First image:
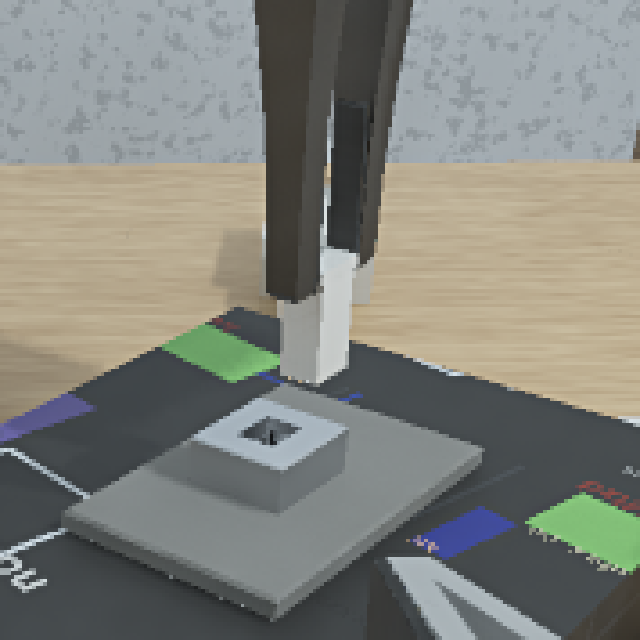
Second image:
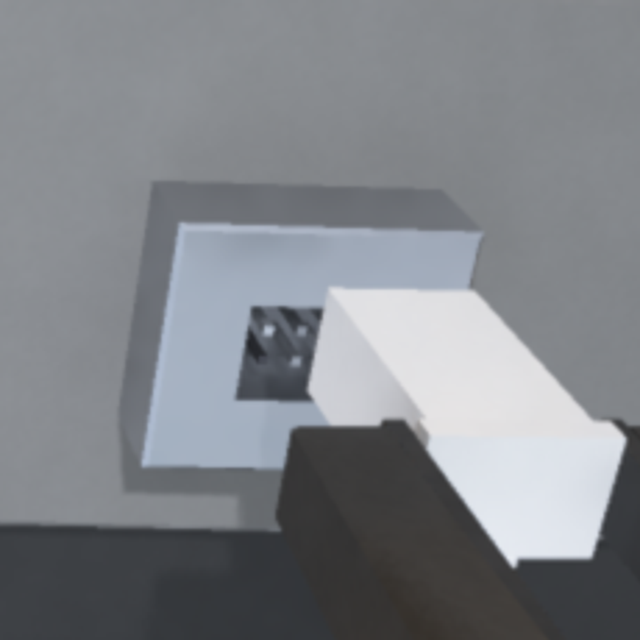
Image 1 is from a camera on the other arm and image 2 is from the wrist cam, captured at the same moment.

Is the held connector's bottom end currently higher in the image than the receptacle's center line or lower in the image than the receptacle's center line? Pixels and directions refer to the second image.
higher
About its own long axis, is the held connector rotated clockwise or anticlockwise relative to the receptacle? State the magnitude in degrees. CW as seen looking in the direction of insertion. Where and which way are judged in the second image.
0°
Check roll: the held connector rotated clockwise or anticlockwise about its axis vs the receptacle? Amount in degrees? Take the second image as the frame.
0°
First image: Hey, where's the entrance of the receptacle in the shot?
[269, 431]
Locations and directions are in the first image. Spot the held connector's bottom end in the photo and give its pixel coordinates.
[313, 371]
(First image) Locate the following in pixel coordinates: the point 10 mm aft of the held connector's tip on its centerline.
[316, 318]
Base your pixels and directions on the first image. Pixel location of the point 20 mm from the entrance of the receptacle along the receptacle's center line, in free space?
[278, 328]
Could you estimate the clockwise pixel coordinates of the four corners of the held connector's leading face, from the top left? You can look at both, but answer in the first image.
[280, 375], [310, 357], [346, 367], [316, 386]
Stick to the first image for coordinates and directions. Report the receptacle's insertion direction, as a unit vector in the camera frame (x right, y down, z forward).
[0.00, 0.84, 0.54]
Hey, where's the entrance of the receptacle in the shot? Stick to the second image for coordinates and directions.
[309, 355]
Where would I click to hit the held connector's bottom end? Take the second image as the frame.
[388, 339]
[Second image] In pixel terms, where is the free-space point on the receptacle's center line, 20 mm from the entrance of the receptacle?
[399, 486]
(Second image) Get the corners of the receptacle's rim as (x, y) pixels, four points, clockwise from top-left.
[251, 305], [386, 309], [366, 403], [234, 400]
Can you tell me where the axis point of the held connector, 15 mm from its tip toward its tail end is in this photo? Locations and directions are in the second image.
[475, 450]
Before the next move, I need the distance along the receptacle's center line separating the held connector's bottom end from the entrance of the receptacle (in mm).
14.0
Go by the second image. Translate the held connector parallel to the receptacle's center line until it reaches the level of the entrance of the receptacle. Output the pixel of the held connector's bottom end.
[325, 257]
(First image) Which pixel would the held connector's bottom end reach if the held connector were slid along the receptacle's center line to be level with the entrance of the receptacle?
[306, 443]
